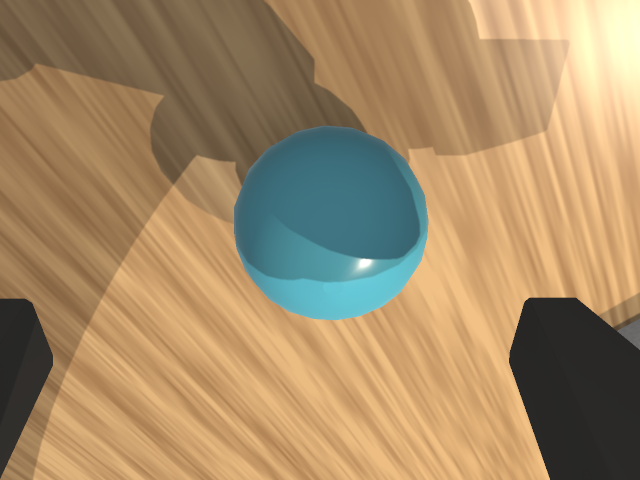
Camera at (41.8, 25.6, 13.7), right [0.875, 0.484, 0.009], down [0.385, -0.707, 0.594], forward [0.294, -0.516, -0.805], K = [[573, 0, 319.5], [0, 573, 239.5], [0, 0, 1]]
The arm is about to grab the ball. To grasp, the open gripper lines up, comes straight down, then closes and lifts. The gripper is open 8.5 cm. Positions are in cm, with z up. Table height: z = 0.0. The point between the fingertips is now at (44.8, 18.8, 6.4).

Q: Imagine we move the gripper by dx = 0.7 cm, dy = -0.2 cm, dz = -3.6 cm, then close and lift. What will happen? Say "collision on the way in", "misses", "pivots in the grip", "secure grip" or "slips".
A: secure grip

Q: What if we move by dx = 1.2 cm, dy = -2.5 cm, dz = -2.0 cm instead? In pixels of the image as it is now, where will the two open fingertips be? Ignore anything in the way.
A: (101, 351) and (460, 350)

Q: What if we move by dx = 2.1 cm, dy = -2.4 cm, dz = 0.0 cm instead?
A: (115, 434) and (516, 432)
